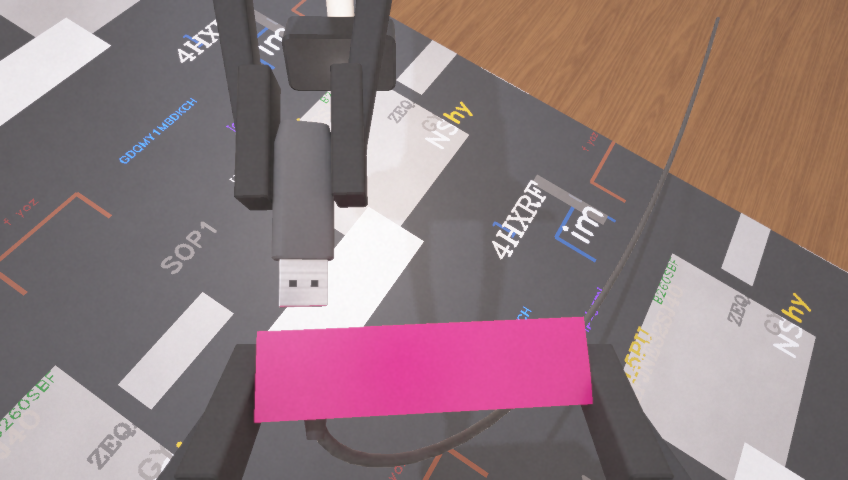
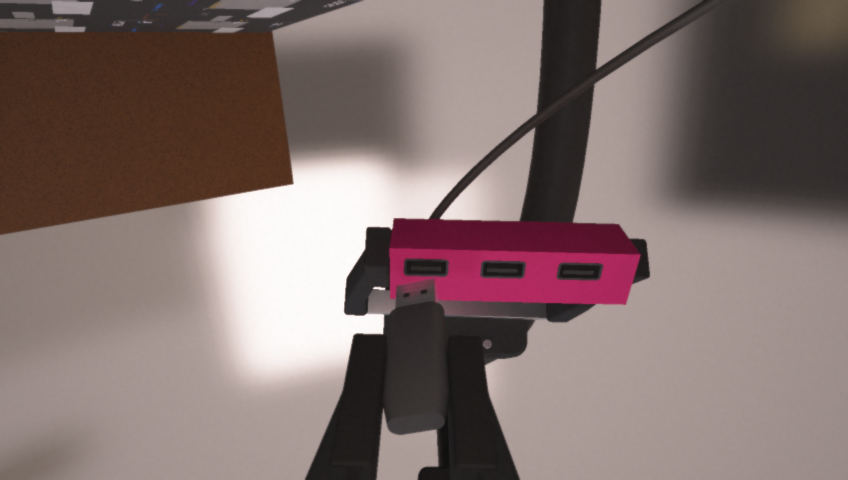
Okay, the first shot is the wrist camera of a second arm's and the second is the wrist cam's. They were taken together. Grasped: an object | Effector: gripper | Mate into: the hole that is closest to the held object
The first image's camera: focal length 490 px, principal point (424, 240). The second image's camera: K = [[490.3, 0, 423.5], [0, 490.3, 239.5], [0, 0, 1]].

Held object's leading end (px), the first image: (303, 306)
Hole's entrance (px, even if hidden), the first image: (315, 331)
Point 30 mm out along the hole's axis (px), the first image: (315, 219)
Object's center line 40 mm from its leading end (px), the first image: (304, 156)
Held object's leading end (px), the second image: (417, 287)
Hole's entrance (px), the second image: (426, 267)
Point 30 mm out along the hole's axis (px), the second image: (425, 330)
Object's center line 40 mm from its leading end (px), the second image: (416, 392)
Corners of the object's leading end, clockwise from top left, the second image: (396, 285), (434, 277), (437, 289), (400, 296)
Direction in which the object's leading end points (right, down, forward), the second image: [-0.01, -0.55, 0.84]
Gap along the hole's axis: 0.61 cm
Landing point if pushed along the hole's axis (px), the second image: (417, 275)
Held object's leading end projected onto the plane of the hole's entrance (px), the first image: (302, 331)
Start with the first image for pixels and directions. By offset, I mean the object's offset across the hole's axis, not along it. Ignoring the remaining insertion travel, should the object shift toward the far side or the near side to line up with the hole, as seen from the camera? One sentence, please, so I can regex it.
It should shift toward the far side.
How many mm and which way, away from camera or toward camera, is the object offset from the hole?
2.7 mm toward the camera.
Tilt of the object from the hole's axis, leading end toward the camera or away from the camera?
Away
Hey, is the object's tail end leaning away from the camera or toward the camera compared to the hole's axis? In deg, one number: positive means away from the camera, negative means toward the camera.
-3
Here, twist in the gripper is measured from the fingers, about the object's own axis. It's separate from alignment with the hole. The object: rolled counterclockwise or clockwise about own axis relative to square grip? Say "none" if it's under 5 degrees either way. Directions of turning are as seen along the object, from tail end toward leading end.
Counterclockwise
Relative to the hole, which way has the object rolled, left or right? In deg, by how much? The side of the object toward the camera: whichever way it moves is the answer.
Right, 15 degrees
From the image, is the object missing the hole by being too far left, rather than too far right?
Yes
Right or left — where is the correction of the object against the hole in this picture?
Right
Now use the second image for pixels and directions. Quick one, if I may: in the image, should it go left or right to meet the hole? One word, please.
right
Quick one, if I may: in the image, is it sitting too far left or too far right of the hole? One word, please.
left
